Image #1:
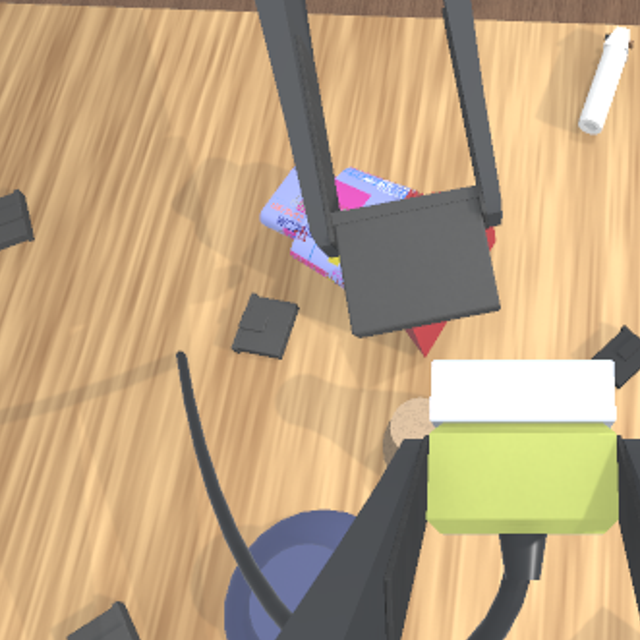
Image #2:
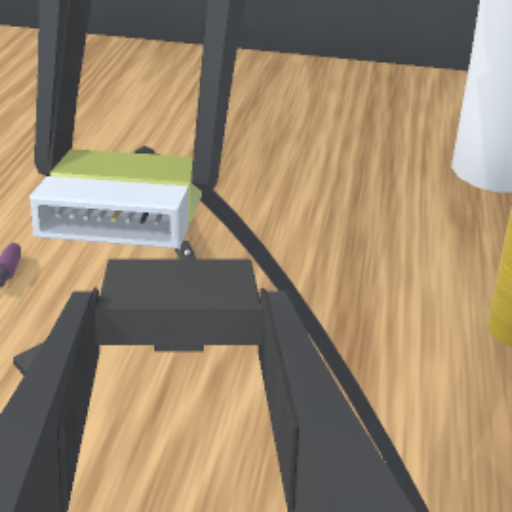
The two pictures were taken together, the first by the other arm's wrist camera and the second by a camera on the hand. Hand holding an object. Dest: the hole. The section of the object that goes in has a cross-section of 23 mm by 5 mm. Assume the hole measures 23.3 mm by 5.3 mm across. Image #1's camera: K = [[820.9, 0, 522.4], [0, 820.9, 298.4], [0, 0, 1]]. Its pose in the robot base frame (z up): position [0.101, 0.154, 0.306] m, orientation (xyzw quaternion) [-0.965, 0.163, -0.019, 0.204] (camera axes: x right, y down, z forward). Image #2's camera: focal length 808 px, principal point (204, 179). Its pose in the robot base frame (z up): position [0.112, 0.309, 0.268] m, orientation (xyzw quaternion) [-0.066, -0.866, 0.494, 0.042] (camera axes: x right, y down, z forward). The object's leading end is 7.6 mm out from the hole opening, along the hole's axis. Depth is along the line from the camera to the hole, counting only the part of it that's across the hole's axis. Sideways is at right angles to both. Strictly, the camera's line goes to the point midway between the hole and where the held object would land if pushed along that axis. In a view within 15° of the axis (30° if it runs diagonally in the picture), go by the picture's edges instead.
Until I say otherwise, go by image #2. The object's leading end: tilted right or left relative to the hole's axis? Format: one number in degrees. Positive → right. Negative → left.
-7

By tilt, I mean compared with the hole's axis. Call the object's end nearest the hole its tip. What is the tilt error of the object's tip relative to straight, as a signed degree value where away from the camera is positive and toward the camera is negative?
+12°

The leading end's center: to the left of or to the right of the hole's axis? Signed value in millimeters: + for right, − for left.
+15

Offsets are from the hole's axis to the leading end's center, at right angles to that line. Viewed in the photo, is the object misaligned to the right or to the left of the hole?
Right

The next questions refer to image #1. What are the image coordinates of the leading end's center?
(428, 322)

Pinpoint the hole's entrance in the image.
(522, 365)

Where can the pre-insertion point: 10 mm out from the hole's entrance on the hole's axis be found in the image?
(522, 300)

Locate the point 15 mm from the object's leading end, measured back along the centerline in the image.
(411, 230)

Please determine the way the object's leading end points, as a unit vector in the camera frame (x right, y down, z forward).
[0.20, 0.97, -0.16]

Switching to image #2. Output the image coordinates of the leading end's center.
(179, 272)

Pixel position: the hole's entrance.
(103, 223)

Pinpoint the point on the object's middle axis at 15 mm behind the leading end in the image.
(179, 313)

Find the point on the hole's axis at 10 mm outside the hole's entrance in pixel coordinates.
(85, 251)

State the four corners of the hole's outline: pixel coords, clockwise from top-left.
(37, 204), (170, 214), (171, 242), (39, 231)

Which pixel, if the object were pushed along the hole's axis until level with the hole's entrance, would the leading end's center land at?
(188, 250)

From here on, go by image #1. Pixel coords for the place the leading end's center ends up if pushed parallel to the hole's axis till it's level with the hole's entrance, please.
(426, 370)
